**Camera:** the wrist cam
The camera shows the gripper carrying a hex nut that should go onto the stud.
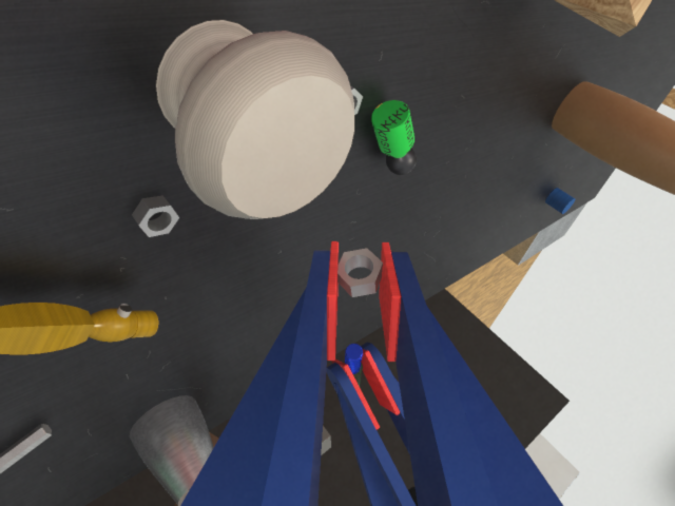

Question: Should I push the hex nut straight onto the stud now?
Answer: No. Tilt the hex nut's tail end 6.4° right and 5.2° to the near side, pivoting on its leading end. Move the hex nut 3 mm to the near side. Then slide it straight on.
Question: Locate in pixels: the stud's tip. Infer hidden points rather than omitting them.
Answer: (354, 351)
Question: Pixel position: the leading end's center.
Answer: (360, 278)
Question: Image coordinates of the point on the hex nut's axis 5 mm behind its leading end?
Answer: (359, 270)
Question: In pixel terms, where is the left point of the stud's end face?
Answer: (345, 350)
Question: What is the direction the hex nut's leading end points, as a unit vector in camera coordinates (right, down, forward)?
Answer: [0.10, 0.58, 0.81]
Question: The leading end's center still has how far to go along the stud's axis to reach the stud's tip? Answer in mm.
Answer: 68 mm
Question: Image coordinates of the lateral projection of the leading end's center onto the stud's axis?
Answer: (360, 288)
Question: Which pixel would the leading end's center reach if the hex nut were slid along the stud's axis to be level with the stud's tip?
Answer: (354, 344)
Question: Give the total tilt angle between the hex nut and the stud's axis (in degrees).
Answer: 8.2°
